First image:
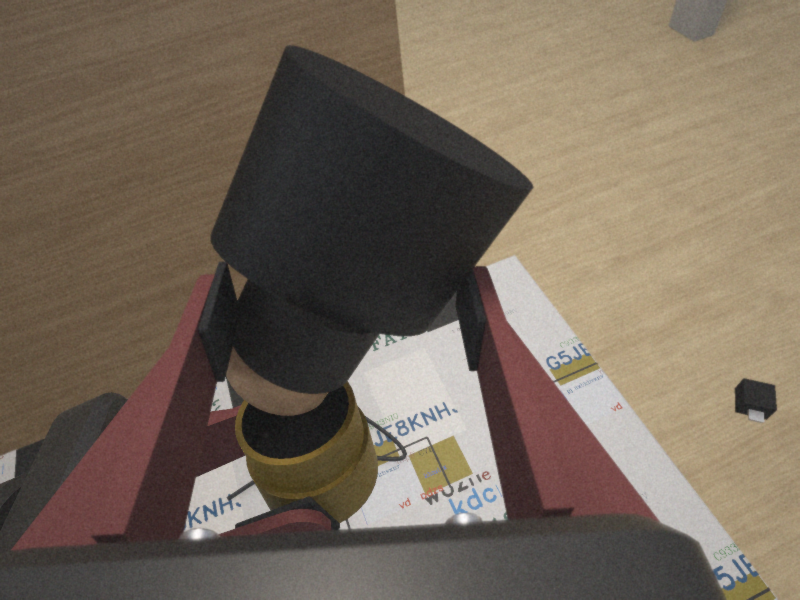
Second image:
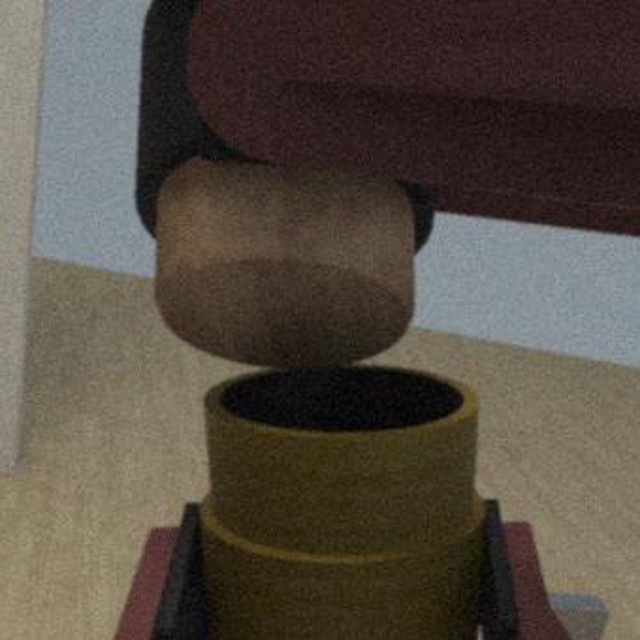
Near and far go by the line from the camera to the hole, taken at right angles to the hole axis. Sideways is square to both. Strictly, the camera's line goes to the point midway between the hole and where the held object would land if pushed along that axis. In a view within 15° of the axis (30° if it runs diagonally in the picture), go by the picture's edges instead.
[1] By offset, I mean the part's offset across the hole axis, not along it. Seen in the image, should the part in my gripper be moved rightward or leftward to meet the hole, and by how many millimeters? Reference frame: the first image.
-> Rightward, 1 mm
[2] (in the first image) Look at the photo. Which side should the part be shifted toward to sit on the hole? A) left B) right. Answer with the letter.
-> B
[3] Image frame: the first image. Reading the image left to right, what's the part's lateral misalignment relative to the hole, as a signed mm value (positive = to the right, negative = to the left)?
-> -1 mm
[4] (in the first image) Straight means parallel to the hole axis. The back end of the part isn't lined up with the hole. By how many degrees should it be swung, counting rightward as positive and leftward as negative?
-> -35.1°
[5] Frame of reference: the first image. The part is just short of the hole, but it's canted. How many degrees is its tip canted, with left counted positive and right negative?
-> +35.1°
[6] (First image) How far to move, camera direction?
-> 7 mm toward the camera.
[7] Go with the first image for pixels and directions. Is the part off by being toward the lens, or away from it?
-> Away from the lens, 7 mm.
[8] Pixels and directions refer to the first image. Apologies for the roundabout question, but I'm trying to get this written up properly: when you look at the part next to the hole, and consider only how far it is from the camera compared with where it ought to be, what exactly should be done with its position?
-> Move it closer to the camera
